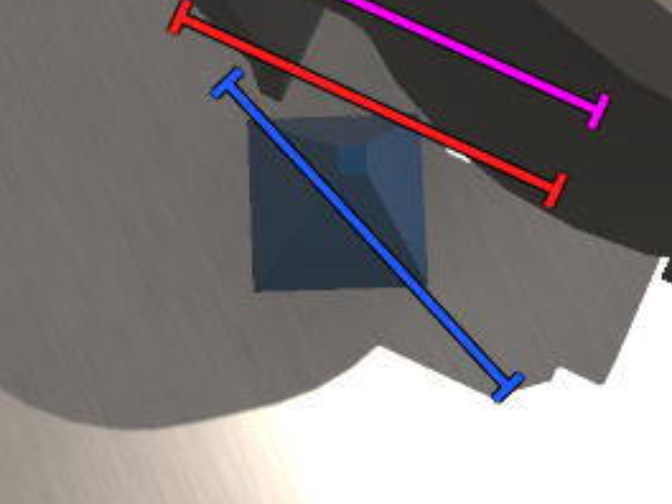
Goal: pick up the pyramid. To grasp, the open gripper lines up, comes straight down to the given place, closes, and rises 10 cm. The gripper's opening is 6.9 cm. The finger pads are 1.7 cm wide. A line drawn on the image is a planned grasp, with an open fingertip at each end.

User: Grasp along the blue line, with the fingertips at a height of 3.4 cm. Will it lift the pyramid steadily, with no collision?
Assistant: Yes.
